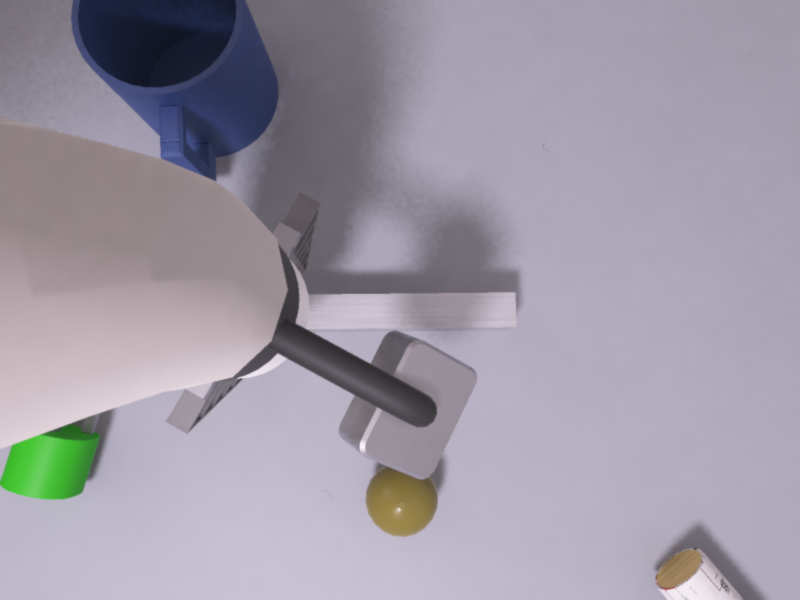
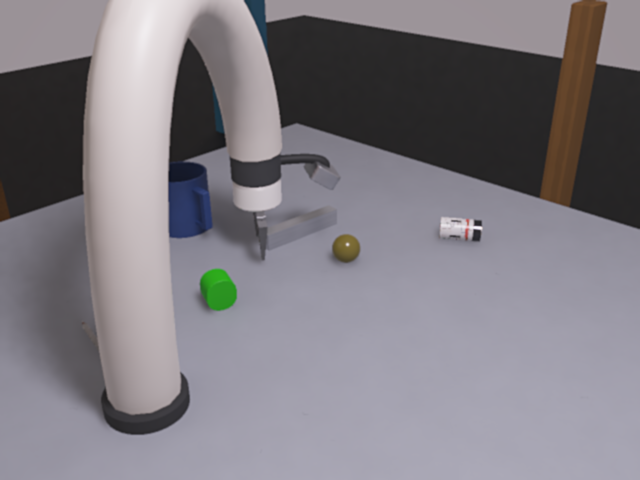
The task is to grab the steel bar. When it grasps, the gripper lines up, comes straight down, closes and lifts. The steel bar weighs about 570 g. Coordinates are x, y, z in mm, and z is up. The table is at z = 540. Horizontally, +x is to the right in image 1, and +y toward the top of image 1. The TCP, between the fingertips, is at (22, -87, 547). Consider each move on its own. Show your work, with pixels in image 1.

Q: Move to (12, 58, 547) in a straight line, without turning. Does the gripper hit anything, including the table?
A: Path of the gripper's tip: (271, 321) to (261, 95)
Height above the table: 7 mm to 7 mm
After 76 mm, the body of the gripper hits the mug at (178, 151).
Answer: Yes.

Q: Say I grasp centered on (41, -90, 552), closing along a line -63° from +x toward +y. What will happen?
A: Open fingertips: (275, 273) and (327, 377)
Their height above the table: 12 mm
Way in: clear.
The fingers overlap it by 14 mm from their tips.
Width at the pads: 23 mm
Once gripped, the pads press on it about 10° from head-on.
Weight: about 570 g
Center of mass: (399, 313), 64 mm horizontally from the middle of where it's gripped
That's more twist than the pads can resist.
Answer: It swings in the fingers, since they grip too far from its center of mass.
